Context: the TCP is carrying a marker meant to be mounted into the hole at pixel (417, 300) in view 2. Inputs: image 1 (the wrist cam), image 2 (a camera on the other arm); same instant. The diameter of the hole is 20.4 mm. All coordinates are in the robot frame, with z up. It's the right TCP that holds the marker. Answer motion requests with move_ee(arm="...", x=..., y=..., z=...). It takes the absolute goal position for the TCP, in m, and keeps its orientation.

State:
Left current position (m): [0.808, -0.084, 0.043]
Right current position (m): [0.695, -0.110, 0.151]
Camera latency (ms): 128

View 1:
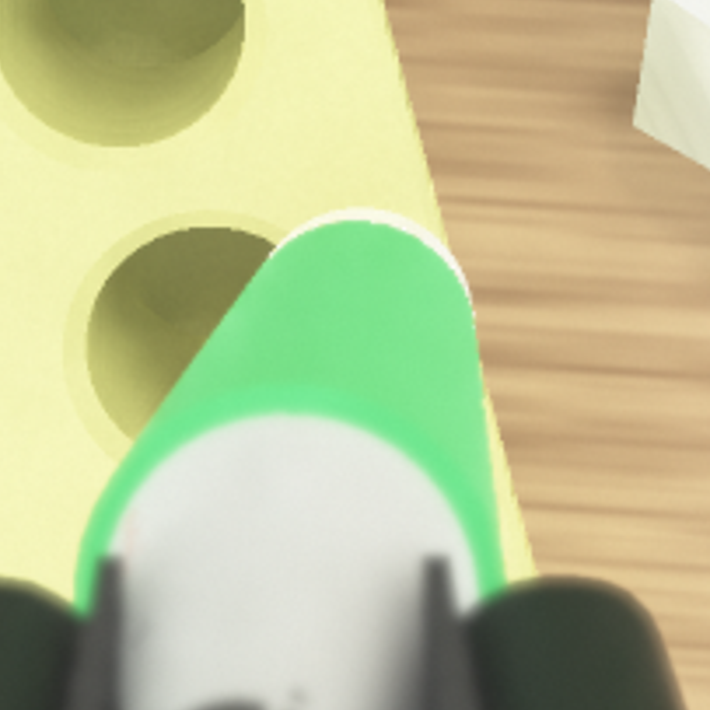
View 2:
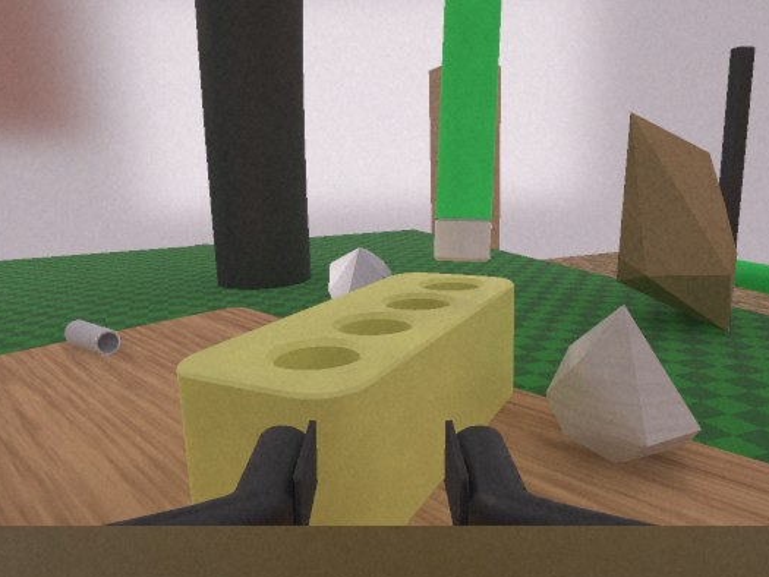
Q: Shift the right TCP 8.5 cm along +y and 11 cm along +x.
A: move_ee(arm="right", x=0.805, y=-0.025, z=0.151)
